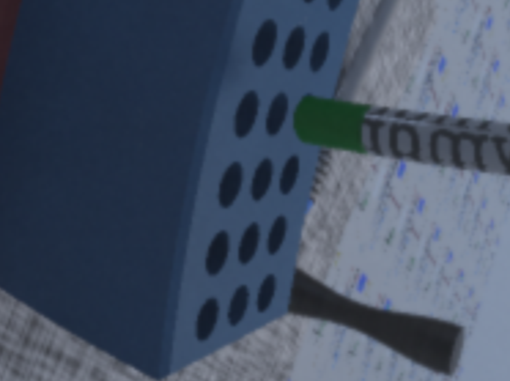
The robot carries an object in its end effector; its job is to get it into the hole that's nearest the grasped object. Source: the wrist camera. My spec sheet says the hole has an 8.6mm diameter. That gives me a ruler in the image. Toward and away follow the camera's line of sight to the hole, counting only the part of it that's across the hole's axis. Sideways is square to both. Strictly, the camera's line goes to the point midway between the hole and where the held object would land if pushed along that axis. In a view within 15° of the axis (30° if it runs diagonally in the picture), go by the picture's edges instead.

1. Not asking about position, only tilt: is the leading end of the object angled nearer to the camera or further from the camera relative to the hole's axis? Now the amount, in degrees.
14° further

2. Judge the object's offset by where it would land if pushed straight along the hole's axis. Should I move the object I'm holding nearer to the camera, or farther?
I should move it farther.

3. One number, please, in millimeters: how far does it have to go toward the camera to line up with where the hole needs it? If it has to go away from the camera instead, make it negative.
-3.0 mm

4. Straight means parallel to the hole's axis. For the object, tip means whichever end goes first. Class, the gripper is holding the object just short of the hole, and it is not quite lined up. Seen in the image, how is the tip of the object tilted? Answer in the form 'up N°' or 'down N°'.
down 9°

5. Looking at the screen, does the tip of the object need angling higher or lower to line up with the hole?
Higher

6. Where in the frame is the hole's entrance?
(246, 114)

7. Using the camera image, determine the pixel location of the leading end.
(303, 118)

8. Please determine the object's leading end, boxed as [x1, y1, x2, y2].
[292, 100, 313, 136]

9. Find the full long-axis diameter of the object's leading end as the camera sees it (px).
36

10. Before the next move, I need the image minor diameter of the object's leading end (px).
20

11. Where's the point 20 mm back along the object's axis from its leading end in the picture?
(402, 134)

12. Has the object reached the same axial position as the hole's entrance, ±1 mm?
No

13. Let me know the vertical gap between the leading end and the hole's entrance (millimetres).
12.0

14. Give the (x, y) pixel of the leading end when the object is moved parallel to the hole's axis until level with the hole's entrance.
(244, 95)

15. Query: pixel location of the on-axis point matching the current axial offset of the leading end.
(304, 137)

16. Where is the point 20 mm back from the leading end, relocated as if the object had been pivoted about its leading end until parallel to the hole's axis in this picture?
(409, 157)

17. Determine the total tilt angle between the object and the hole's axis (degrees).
17
